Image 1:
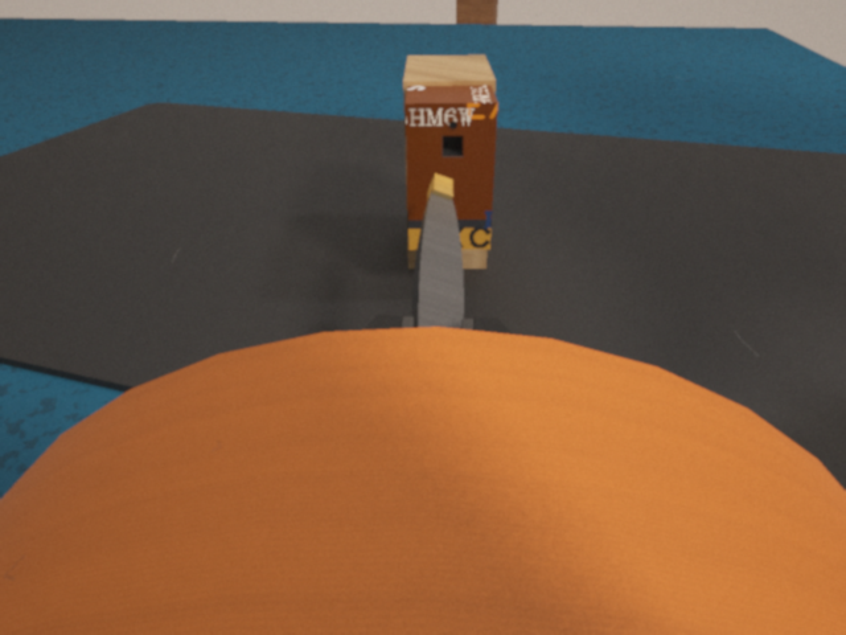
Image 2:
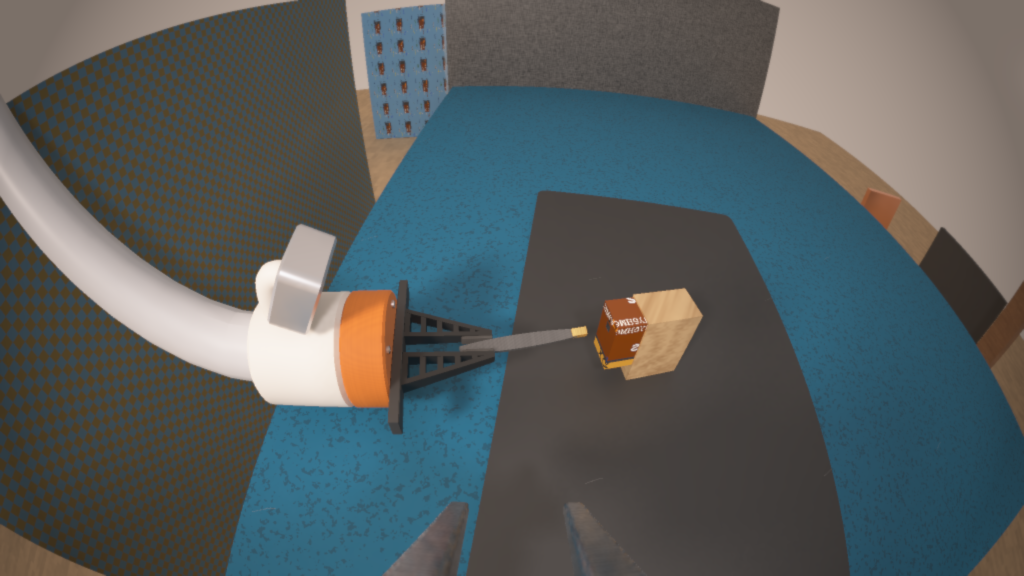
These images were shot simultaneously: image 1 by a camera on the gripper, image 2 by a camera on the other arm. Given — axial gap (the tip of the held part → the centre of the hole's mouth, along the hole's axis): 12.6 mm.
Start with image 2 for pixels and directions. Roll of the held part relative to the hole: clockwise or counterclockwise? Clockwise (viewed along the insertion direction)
clockwise
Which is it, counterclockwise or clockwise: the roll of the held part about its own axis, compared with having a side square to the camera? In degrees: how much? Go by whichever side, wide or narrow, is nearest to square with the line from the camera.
Hard to tell from this view: somewhere between 6° counterclockwise and 68° counterclockwise. A closer look or another angle would help.
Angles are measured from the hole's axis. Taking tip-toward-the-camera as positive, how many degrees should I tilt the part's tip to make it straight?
-5 degrees
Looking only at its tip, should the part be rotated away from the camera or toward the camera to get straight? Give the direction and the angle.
Away from the camera, 5°
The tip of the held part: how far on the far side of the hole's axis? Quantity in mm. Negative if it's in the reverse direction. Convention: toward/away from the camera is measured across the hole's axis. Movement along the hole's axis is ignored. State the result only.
6.6
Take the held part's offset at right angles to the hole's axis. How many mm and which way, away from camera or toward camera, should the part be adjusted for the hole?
6.6 mm toward the camera.
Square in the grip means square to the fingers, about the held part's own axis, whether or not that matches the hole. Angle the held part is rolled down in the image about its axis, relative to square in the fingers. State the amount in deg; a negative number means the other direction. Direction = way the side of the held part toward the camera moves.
20
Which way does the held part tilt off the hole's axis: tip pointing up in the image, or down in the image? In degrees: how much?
up, 2°
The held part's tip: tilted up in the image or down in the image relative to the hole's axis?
up
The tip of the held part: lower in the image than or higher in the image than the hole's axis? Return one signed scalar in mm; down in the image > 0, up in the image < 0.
0.9
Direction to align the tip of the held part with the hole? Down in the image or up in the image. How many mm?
up, 0.9 mm
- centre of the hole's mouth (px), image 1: (452, 146)
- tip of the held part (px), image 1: (440, 184)
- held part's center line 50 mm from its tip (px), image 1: (437, 303)
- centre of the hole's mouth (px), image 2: (608, 326)
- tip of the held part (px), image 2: (586, 331)
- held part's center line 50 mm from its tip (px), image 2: (507, 343)
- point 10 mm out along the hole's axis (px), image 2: (593, 328)
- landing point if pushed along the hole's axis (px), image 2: (604, 328)
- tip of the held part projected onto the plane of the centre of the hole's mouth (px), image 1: (439, 167)
